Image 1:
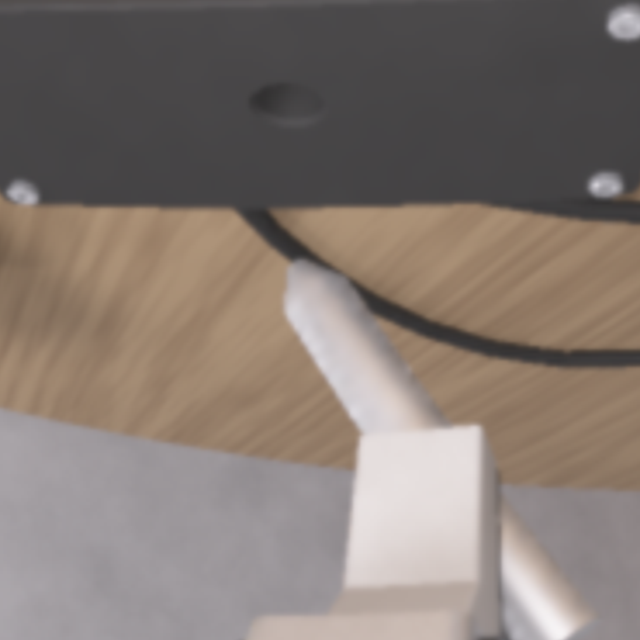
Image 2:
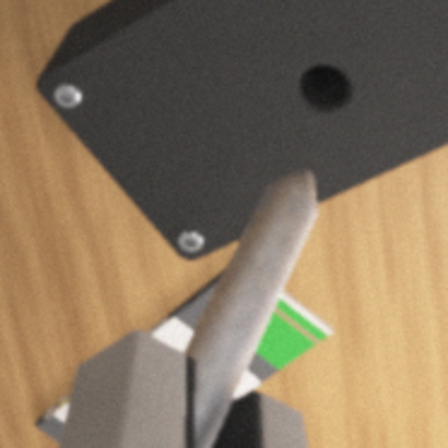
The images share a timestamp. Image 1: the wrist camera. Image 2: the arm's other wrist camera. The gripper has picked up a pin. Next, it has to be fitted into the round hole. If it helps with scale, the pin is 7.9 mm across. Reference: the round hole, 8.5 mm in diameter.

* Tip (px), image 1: (297, 267)
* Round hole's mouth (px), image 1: (288, 105)
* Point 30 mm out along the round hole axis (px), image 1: (272, 335)
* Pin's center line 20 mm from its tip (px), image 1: (388, 402)
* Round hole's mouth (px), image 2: (323, 88)
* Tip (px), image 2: (305, 172)
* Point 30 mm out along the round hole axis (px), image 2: (319, 214)
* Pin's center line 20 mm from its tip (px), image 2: (242, 301)
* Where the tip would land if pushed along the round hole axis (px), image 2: (310, 89)
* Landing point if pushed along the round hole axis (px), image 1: (307, 109)
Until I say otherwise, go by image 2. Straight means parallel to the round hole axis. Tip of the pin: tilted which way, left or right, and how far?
21° to the right
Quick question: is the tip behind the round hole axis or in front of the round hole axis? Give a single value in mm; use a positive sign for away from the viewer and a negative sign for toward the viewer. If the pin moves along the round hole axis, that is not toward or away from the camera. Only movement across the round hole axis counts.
1
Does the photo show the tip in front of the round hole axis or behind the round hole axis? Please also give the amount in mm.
Behind, 1 mm
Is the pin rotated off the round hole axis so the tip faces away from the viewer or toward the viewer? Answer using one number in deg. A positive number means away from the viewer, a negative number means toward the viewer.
-25
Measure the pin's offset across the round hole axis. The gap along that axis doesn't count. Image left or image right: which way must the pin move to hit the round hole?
Image right
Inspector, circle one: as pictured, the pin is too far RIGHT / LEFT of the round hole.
Left
